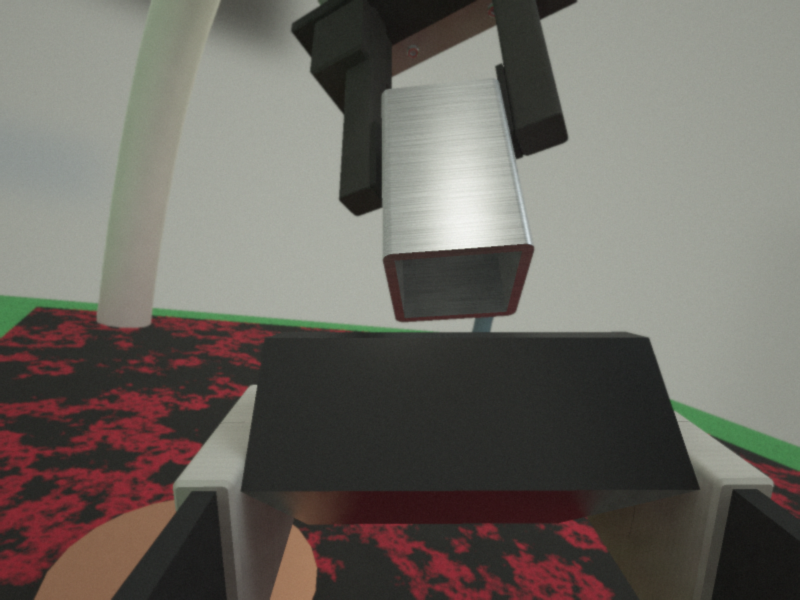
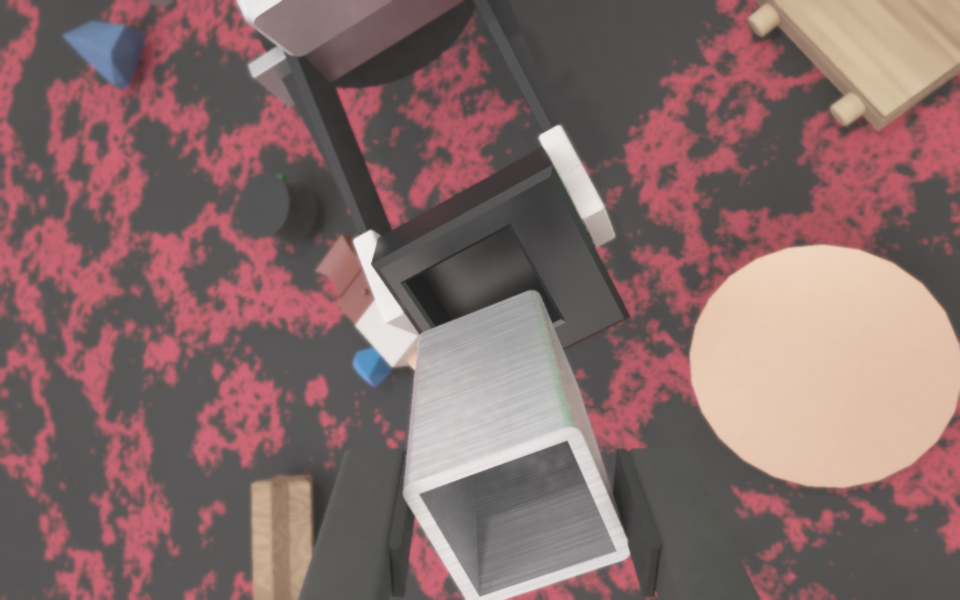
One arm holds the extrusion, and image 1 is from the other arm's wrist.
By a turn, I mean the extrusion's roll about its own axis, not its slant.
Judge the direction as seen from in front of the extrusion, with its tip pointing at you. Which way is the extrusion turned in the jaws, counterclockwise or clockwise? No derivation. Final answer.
clockwise

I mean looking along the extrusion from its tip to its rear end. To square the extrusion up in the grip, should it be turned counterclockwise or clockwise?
counterclockwise

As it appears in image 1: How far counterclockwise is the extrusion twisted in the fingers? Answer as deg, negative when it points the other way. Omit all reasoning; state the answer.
-22.6

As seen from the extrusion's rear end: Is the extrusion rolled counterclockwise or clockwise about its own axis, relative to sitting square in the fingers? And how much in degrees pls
counterclockwise, 22.6 degrees

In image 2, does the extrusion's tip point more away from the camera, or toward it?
away
